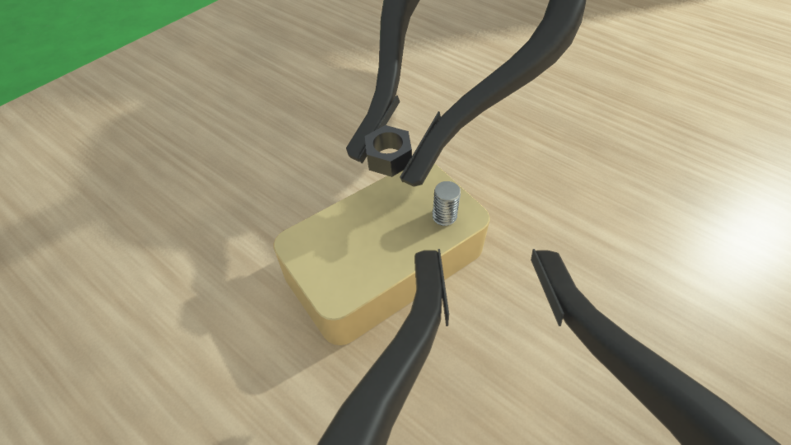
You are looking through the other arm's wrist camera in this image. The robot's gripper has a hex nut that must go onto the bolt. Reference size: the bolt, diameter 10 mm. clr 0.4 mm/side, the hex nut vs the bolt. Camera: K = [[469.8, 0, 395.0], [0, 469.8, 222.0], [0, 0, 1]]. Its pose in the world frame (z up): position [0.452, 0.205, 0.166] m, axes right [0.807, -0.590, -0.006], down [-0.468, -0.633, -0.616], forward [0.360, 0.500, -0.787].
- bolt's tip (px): (447, 190)
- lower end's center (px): (389, 159)
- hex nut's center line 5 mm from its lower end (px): (388, 149)
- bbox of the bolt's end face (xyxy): [434, 180, 460, 199]
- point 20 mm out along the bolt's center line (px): (452, 150)
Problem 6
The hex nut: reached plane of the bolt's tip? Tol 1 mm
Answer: no
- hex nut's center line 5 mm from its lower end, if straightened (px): (389, 149)
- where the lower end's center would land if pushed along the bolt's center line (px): (389, 170)
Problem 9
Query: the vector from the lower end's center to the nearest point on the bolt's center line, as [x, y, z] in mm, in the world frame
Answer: [11.4, -20.8, 0.0]
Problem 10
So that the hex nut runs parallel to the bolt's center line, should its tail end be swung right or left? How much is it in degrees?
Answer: 2.6° right
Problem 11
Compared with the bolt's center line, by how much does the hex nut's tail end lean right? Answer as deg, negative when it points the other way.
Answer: -2.6
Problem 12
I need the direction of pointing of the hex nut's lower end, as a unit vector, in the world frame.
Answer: [0.06, 0.00, -1.00]
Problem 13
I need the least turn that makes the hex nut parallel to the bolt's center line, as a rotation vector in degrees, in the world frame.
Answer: [0, 3, 0]
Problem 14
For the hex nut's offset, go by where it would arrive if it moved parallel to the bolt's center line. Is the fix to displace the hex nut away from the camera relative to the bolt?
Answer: No
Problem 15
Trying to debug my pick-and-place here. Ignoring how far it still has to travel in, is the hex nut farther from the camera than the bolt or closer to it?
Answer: Farther
